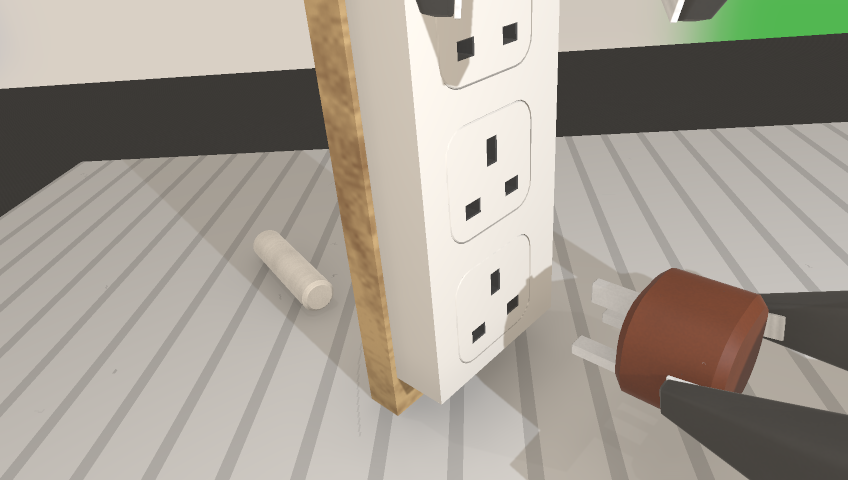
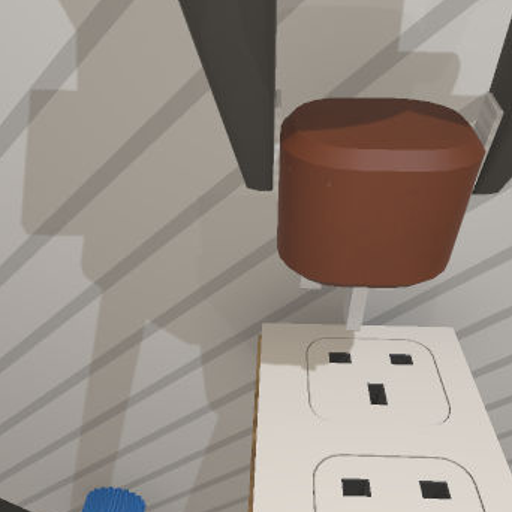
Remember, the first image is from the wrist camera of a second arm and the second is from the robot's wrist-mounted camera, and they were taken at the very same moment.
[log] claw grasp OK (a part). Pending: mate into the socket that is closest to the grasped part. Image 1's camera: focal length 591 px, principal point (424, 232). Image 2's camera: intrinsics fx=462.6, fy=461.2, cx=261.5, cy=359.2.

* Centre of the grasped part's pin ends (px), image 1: (592, 306)
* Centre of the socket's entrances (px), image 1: (495, 298)
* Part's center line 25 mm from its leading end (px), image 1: (661, 333)
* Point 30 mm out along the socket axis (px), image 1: (565, 328)
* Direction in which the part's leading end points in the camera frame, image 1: [-0.73, -0.28, 0.62]
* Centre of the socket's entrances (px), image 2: (374, 377)
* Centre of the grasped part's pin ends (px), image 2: (348, 305)
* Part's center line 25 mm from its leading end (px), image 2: (361, 228)
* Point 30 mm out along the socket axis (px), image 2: (391, 309)
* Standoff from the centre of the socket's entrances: 32.9 mm
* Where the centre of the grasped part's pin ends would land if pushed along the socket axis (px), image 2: (335, 381)
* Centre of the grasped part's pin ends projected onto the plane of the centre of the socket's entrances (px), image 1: (516, 277)
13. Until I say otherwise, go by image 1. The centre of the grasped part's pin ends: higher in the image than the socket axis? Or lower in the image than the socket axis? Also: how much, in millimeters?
10.5 mm higher
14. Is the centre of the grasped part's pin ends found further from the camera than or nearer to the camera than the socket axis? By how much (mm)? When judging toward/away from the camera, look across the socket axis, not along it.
8.7 mm further
